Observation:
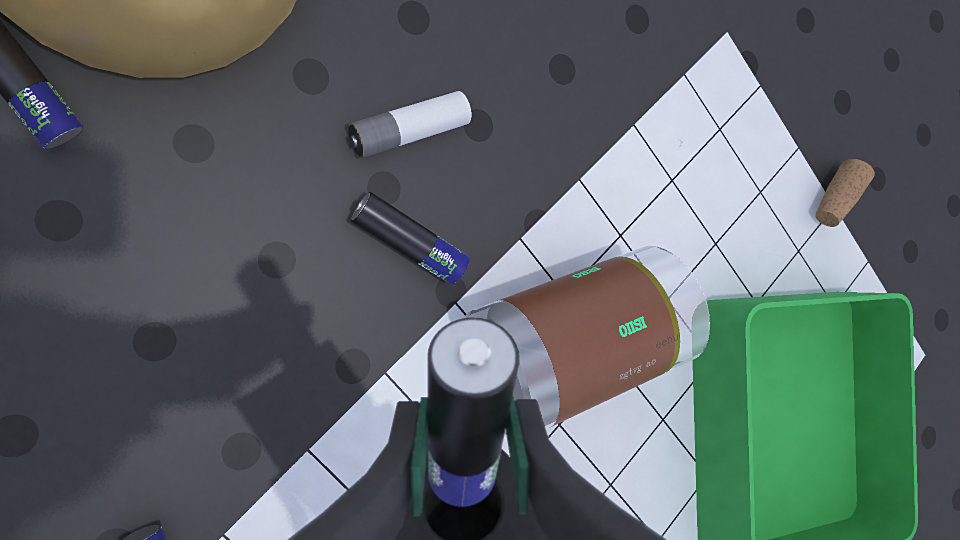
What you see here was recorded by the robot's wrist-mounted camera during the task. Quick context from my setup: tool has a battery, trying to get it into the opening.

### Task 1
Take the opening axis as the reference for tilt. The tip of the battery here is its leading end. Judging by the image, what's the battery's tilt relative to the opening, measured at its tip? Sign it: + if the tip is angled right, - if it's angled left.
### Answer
-4°
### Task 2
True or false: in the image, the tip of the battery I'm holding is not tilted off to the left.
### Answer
False
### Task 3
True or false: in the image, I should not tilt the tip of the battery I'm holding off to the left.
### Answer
True
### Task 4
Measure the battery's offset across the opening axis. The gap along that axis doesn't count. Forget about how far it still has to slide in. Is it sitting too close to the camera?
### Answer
No
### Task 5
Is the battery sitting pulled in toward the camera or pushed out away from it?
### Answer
Pushed out away from the camera, 3.2 mm.
